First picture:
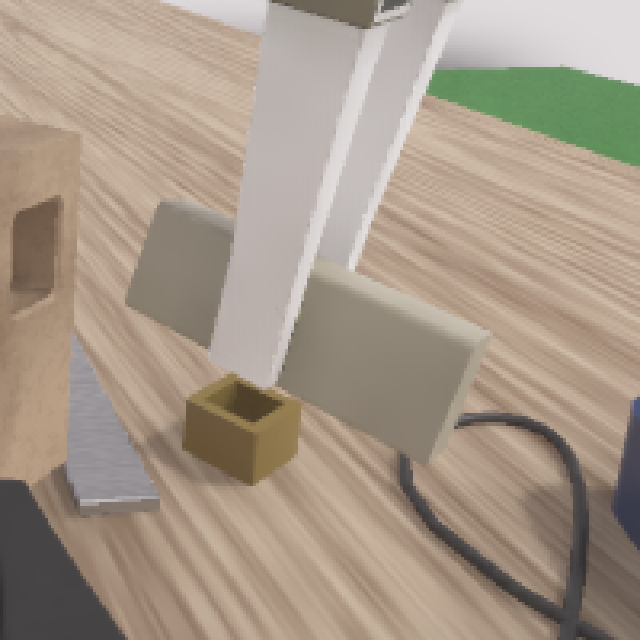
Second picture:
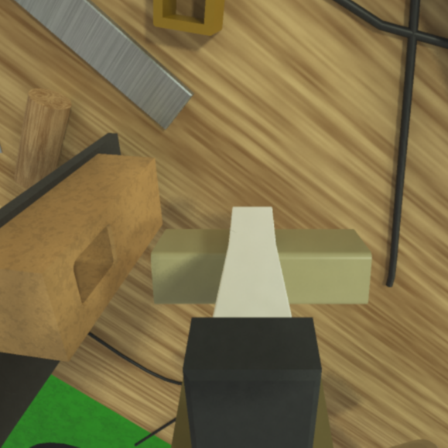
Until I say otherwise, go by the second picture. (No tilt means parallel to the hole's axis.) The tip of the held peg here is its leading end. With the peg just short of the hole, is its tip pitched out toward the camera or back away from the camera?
Out toward the camera

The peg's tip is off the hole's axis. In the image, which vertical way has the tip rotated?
Down

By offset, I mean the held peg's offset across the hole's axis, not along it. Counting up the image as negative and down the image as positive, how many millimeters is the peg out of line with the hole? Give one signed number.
-2.0 mm

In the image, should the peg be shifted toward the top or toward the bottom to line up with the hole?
Toward the bottom

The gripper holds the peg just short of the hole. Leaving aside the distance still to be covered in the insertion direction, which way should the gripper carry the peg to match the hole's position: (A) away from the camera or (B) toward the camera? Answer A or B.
A

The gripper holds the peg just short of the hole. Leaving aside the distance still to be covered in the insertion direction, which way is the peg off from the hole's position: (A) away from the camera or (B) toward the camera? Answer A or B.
B

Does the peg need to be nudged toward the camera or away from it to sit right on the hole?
Away from it
